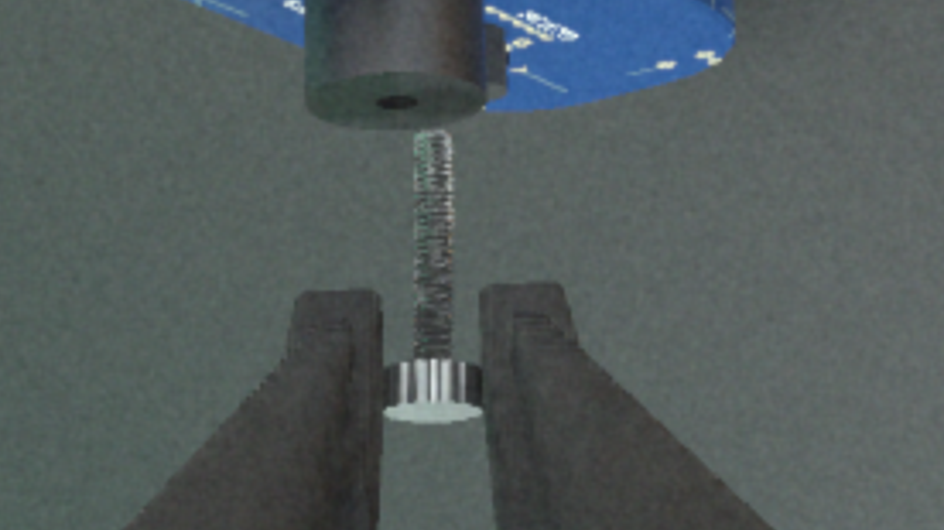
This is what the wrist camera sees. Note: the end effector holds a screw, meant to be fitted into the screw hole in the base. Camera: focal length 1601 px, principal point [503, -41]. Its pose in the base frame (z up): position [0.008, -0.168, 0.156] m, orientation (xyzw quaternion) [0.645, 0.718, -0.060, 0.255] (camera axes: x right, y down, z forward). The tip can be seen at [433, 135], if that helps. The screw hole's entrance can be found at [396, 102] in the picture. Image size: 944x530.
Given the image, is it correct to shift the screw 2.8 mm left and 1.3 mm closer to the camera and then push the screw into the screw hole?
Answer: No. Tilt the screw's back end 3° farther from the camera, pivoting on its tip. Then make that move, and guide it straight in.

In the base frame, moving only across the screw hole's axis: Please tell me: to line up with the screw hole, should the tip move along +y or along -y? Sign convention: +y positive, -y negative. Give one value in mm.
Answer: -1.9

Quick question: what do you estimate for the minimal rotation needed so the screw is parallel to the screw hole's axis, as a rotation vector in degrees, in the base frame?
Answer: [-1, 4, 0]

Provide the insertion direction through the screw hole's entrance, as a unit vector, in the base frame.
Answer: [-0.76, -0.35, -0.55]
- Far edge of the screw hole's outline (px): [397, 109]
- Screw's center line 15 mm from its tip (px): [433, 330]
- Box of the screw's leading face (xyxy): [414, 128, 453, 142]
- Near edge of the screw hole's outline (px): [396, 95]
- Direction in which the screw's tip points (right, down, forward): [-0.02, -0.89, 0.45]
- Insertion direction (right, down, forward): [-0.05, -0.92, 0.40]
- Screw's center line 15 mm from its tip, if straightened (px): [439, 333]
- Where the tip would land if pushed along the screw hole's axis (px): [432, 107]
